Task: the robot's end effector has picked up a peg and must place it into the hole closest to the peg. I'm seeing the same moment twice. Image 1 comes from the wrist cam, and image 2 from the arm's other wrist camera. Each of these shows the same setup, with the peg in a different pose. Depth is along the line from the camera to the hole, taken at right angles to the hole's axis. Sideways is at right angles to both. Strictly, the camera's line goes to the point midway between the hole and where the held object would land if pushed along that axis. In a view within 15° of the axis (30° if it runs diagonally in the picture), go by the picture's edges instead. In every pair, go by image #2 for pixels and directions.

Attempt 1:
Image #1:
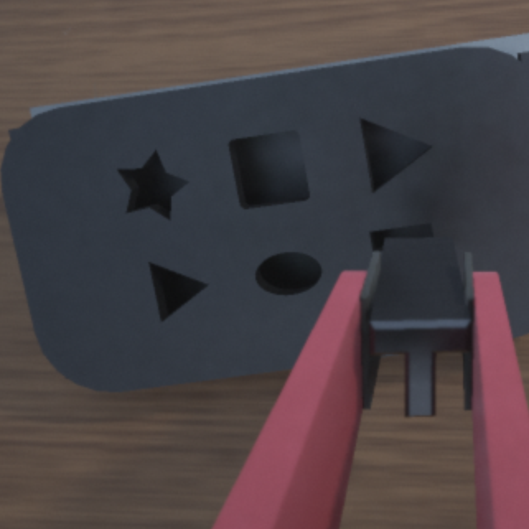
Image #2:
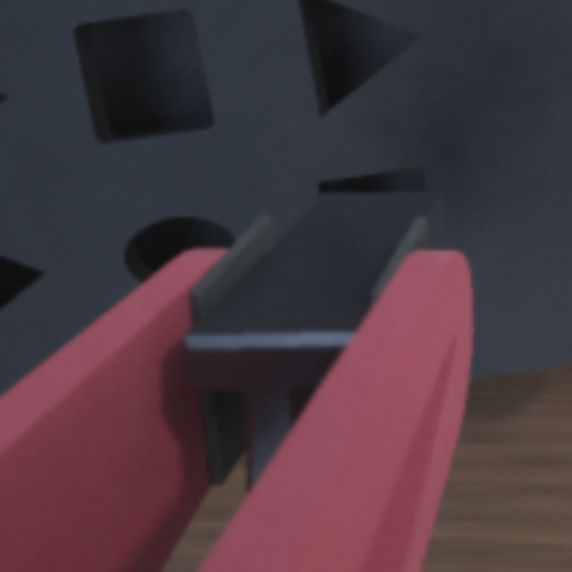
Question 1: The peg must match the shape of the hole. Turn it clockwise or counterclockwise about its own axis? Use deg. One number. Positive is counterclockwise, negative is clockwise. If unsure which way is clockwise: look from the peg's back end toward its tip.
9
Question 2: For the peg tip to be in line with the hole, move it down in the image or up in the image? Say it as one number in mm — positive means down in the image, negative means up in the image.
1
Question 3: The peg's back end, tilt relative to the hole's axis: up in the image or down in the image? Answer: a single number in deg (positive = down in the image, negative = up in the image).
-2
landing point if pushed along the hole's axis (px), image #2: (407, 219)

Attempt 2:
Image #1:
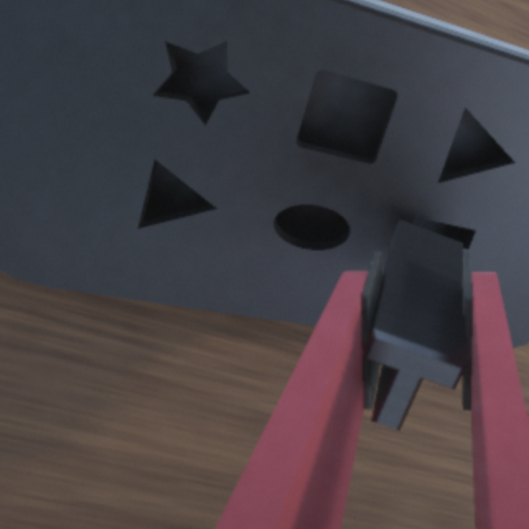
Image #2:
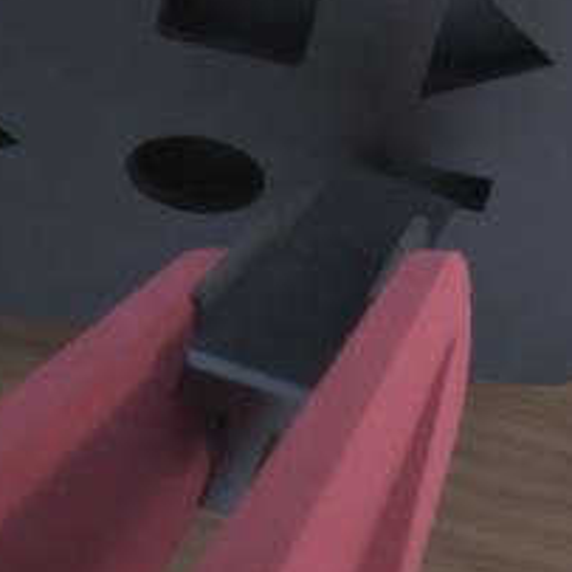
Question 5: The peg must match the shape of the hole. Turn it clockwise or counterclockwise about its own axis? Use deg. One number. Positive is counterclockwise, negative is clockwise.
3
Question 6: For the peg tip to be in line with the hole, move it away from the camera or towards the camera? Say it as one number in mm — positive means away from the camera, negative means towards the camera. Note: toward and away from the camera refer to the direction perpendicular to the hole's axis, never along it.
1
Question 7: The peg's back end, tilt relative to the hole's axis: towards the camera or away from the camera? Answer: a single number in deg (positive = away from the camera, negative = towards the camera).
-2
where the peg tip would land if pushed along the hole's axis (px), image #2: (388, 211)

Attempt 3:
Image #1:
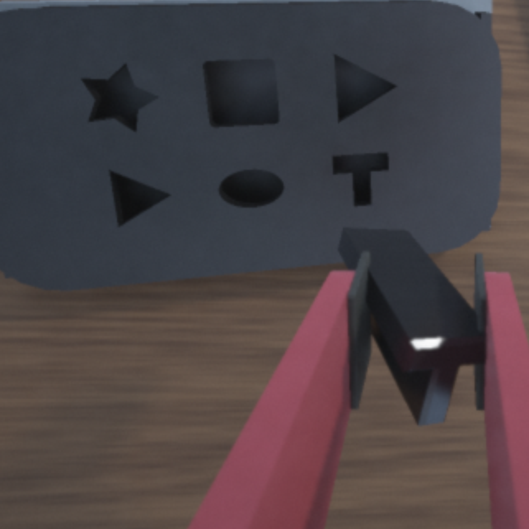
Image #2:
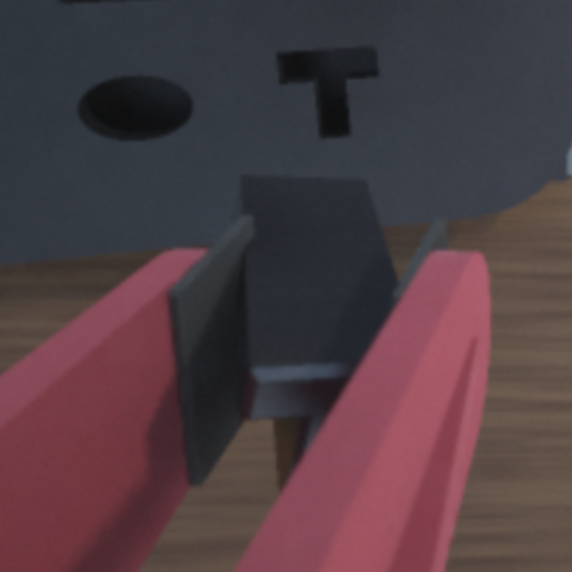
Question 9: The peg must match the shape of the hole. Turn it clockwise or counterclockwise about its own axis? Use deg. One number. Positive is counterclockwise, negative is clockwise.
16
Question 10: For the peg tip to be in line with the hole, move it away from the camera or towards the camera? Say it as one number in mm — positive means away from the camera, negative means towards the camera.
-5
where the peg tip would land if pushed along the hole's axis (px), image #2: (337, 129)

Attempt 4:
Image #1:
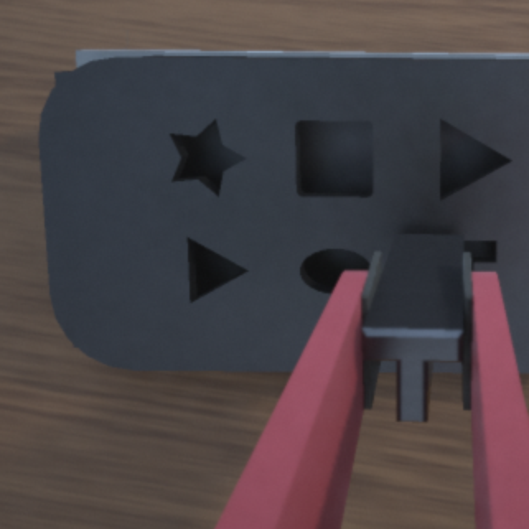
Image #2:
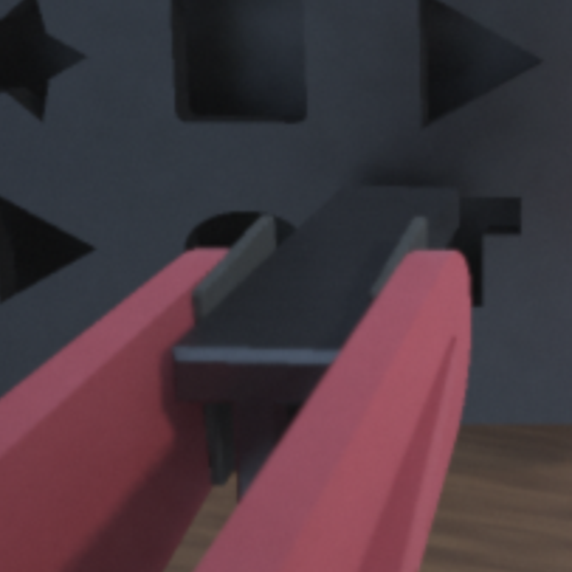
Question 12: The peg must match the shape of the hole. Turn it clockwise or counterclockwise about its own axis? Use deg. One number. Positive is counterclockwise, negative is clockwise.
0
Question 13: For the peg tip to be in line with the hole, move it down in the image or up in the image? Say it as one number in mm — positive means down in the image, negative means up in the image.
2
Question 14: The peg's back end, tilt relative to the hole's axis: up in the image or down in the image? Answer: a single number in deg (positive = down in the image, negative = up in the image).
1
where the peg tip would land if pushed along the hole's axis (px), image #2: (407, 234)

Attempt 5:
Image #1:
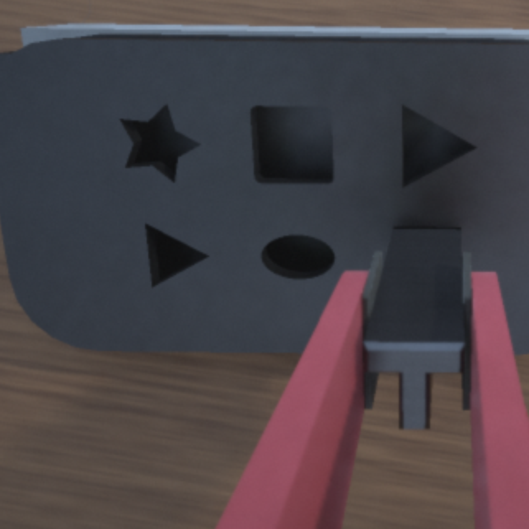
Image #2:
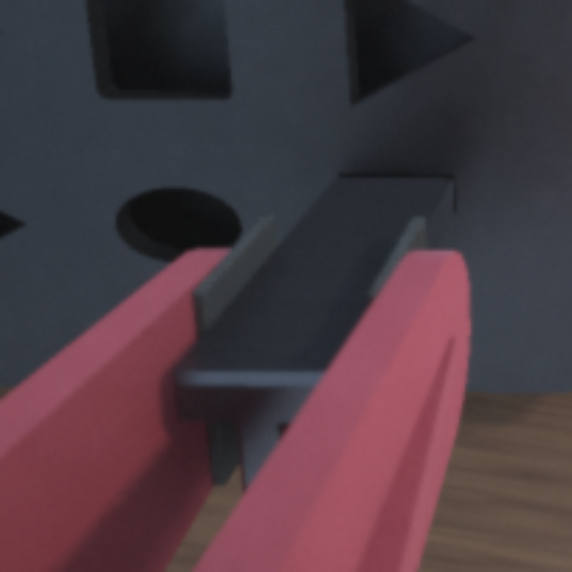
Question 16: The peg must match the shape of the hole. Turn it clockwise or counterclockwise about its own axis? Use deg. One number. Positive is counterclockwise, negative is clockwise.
0
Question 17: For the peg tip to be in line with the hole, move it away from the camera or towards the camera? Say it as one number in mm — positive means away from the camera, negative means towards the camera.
0
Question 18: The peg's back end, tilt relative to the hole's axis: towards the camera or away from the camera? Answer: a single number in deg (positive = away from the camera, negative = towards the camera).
0
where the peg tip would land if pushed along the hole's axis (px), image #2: (399, 227)
